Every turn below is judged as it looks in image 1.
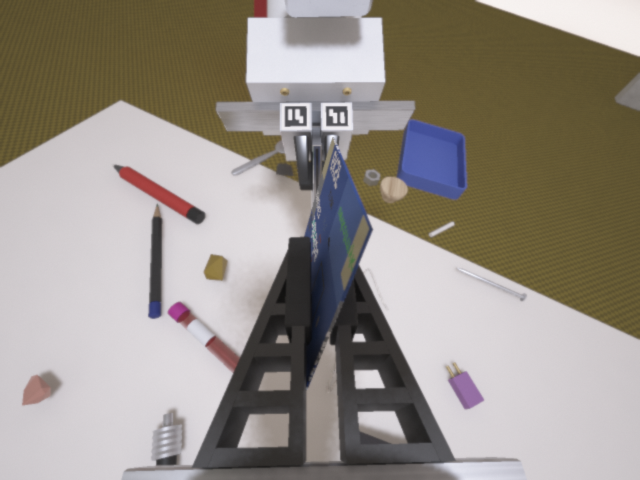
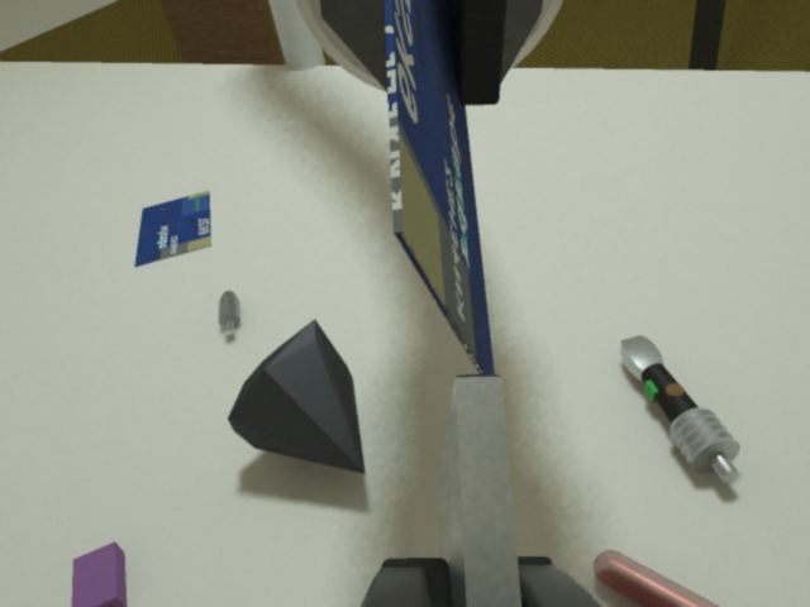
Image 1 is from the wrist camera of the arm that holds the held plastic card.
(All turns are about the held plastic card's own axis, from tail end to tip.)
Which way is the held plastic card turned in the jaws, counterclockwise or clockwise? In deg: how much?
clockwise, 16 degrees
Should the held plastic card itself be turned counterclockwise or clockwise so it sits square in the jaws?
counterclockwise
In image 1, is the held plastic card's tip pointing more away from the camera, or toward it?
away
